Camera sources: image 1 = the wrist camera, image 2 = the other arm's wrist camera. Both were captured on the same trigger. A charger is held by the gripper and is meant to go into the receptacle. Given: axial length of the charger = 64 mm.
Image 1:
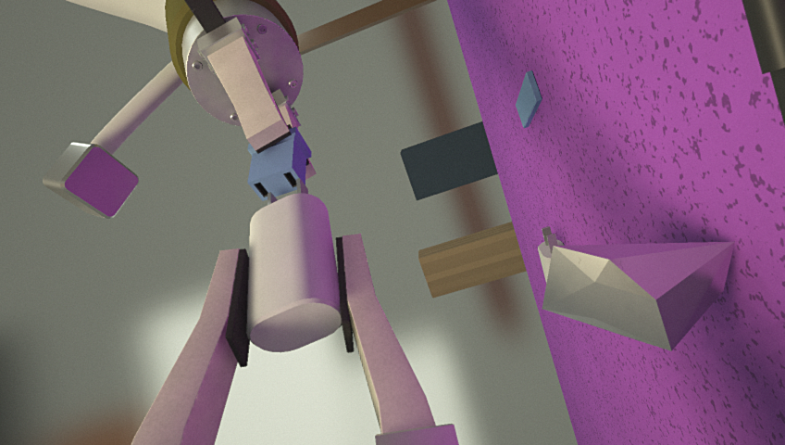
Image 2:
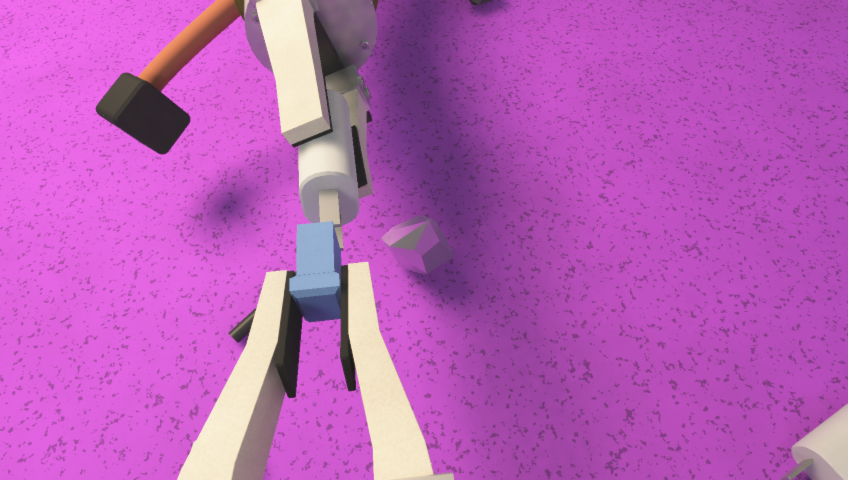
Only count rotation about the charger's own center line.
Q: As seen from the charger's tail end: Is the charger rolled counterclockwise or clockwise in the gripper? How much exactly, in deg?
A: counterclockwise, 21°
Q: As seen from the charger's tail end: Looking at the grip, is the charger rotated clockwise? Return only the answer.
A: no
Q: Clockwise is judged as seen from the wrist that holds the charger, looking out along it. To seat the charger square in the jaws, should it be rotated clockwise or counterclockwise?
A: clockwise
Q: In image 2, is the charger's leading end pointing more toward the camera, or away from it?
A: toward
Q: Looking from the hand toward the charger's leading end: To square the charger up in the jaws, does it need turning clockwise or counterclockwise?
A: clockwise
